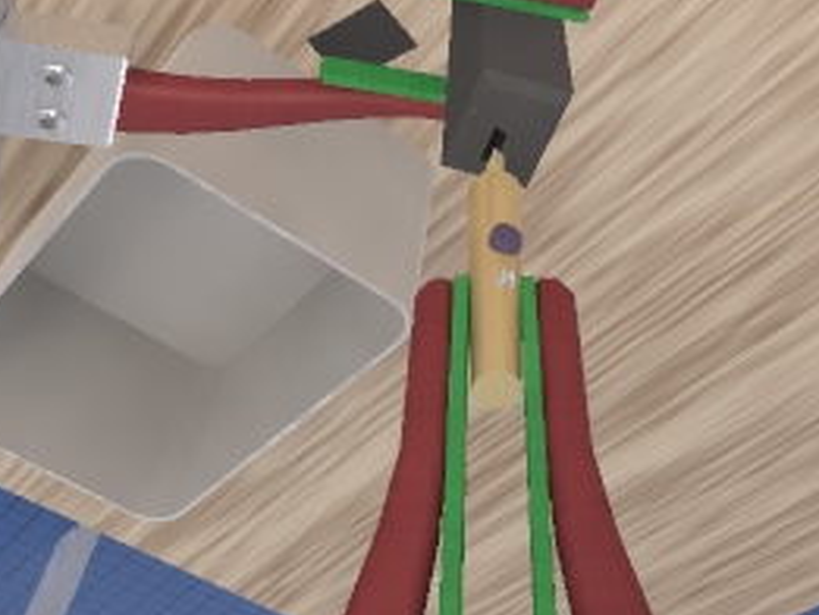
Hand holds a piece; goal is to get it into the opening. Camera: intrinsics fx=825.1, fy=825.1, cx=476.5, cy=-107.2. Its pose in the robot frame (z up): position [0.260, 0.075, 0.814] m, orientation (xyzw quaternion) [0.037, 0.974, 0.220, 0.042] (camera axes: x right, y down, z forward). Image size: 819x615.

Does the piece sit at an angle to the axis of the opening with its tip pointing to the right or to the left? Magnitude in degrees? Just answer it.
0 deg
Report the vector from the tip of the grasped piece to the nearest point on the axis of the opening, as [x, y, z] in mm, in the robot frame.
[-0.2, -1.4, 0.0]
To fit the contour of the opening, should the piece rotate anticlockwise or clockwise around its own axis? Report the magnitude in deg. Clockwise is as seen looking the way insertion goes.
1 deg anticlockwise
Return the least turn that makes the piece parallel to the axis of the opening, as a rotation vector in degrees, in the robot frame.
[-3, 0, 0]
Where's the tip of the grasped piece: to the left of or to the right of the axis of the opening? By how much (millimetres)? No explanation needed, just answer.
0.1 mm left
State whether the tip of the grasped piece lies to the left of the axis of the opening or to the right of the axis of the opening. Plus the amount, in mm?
0.1 mm left
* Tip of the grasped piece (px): [493, 156]
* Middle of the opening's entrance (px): [494, 145]
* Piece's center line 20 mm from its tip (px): [494, 283]
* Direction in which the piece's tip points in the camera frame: [0.01, -0.39, 0.92]
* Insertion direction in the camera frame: [0.01, -0.44, 0.90]
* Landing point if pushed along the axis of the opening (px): [493, 154]
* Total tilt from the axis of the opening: 3 deg
